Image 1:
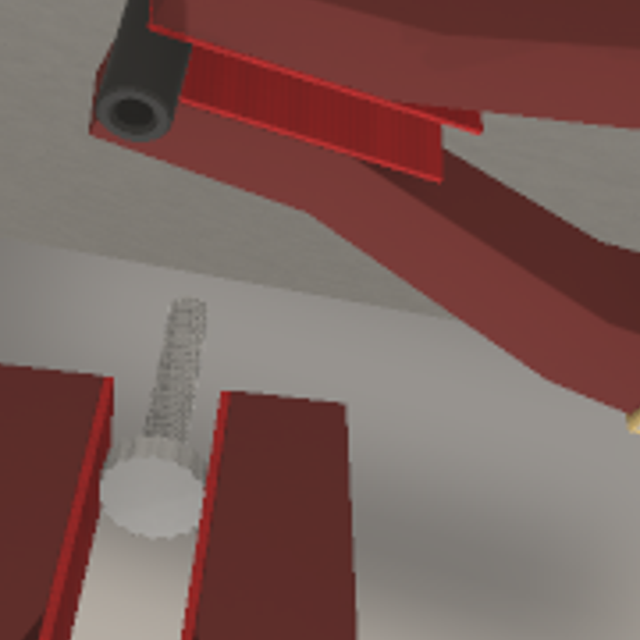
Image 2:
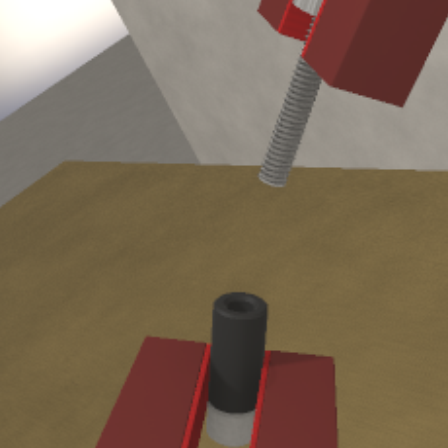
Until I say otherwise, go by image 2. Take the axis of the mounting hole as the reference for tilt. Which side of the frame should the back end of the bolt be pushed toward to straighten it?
Left
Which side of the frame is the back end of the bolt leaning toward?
Right
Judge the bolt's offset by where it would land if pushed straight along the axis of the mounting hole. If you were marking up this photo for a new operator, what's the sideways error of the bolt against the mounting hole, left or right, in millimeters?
Right, 3.1 mm
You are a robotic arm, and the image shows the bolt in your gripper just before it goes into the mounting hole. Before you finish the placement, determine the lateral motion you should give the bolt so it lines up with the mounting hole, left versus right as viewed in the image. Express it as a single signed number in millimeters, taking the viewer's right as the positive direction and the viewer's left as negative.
-3.1 mm
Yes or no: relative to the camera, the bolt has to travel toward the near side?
No
